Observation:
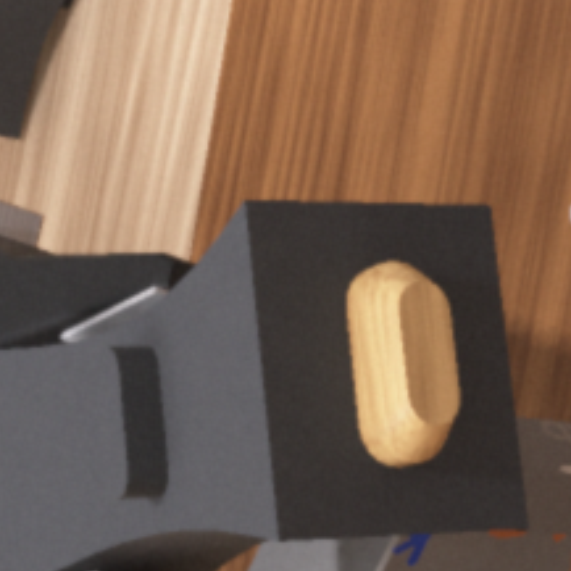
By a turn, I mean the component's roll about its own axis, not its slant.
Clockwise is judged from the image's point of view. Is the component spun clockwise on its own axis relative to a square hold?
No
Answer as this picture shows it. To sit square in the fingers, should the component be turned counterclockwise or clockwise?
Clockwise
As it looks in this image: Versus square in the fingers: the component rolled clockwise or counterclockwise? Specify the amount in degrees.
Counterclockwise, 18 deg
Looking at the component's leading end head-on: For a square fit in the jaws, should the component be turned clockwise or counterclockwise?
Clockwise
